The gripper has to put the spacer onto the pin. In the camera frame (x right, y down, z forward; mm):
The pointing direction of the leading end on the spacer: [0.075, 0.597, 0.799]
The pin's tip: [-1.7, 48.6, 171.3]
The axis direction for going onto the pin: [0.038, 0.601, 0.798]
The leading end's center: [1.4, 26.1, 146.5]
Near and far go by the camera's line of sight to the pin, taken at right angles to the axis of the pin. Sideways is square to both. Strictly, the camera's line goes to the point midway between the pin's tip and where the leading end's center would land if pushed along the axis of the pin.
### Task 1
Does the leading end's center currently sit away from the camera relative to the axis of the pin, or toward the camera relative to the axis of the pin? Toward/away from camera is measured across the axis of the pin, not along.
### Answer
away
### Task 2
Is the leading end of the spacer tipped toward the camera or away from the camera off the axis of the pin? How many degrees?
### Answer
0 deg
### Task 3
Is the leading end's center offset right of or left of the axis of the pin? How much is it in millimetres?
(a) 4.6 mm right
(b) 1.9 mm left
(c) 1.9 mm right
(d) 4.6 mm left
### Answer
a
